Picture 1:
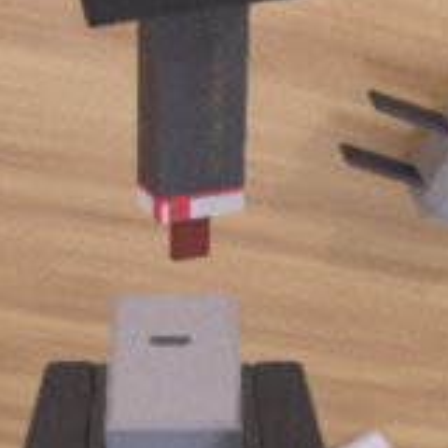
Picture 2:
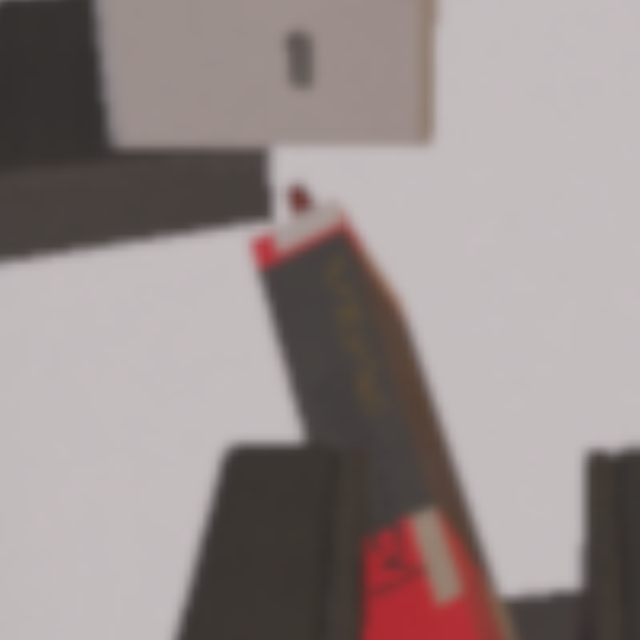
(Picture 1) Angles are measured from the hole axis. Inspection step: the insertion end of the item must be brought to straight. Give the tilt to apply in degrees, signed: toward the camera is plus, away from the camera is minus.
-14°
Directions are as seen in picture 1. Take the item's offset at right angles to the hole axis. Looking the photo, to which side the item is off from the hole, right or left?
Right
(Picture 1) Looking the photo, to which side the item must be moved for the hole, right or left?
Left
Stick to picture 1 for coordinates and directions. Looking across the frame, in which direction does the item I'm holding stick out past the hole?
To the right.
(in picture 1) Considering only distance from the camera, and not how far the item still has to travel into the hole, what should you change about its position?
Move it closer to the camera
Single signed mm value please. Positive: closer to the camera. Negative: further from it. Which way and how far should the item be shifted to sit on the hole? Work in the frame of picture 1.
1.0
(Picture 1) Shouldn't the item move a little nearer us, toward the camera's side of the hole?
Yes
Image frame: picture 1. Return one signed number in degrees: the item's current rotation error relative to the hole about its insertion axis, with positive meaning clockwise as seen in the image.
-23
